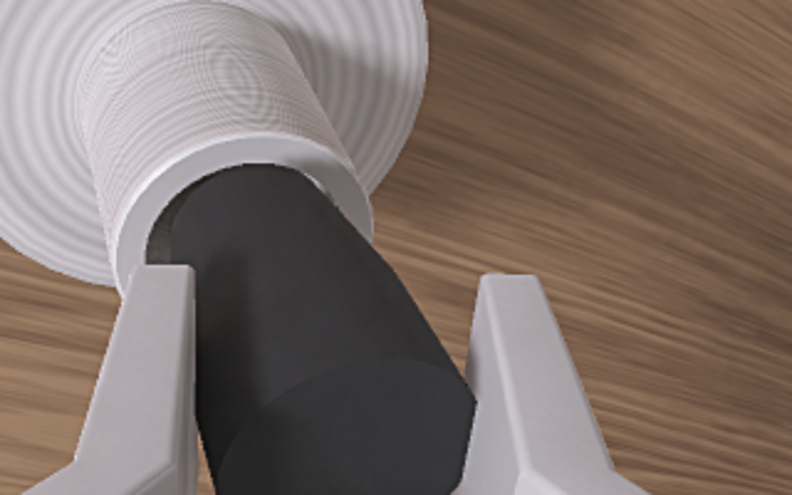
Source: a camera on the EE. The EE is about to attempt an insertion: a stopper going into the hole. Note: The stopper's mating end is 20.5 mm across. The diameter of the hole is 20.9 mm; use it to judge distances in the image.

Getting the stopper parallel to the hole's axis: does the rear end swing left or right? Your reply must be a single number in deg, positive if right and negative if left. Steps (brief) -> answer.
Leading end at x=250, y=233
30 mm back along its center line: x=347, y=453
If it were straight, that would be at x=332, y=453
The difference has a component of 14.2 px right
At about 12.85 px/mm, that's 14.2 / 12.85 = 1.1 mm
Its rear end leans asin(1.1 / 30) = 2° that way, so its leading end points left
So: -2

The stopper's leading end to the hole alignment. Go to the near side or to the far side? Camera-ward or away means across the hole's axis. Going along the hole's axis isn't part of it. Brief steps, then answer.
Leading end at x=250, y=233, hole at x=245, y=249
Gap along the axis ≈ 5.8 mm
Pushed straight in, it lands at x=237, y=200
Its miss has a component of 48.8 px to the near side
Scale that way ≈ 7.91 px/mm
Offset = 48.8 / 7.91 = 6.2 mm
So: far side

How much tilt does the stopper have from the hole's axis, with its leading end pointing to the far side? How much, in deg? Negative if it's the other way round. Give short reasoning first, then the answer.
If it were straight, the stopper would be seen about 37° from end-on
It's seen about 38° from end-on
Its rear end leans 38 - 37 = 1° to the far side, so its leading end points to the near side
So: -1
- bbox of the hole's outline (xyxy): [145, 163, 343, 328]
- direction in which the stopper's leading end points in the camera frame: [-0.27, -0.69, 0.67]
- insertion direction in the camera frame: [-0.23, -0.69, 0.69]
